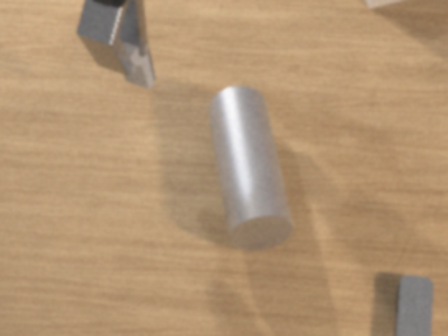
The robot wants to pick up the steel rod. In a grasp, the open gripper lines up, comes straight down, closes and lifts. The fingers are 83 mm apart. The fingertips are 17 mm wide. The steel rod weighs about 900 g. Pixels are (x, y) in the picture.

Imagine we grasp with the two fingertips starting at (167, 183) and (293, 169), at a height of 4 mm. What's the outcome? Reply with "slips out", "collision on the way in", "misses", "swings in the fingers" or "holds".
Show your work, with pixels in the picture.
Way in: clear.
The fingers overlap it by 35 mm from their tips.
Width at the pads: 38 mm
Once gripped, the pads press on it head-on.
Weight: about 900 g
Center of mass: (248, 168), 6 mm horizontally from the middle of where it's gripped
The pads can hold that.
Answer: holds
